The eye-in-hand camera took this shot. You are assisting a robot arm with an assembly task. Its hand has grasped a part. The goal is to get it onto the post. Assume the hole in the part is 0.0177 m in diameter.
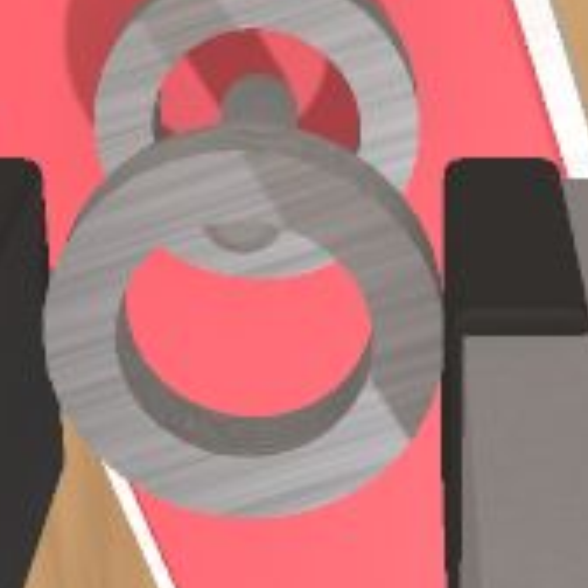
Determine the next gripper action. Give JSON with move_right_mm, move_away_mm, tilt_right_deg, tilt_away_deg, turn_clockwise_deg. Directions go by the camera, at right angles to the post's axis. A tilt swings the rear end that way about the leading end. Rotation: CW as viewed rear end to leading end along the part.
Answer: {"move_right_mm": -1.7, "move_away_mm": -2.2, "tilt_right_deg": 1, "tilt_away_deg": 1, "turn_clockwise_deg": 0}

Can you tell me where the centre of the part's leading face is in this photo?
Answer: (250, 305)

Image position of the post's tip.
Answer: (240, 219)

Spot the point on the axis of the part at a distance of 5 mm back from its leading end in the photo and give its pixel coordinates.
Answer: (245, 333)

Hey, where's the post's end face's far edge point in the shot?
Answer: (237, 243)

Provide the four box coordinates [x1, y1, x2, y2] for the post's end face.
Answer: [214, 195, 267, 244]

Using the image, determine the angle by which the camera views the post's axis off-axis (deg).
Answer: 22°

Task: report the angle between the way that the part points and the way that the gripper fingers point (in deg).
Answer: 0°

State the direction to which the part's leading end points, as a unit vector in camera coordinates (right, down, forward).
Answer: [0.00, -0.42, 0.91]

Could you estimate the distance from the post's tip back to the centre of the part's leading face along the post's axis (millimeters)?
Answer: 10.3 mm

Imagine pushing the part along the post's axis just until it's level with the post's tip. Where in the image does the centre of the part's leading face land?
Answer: (258, 250)
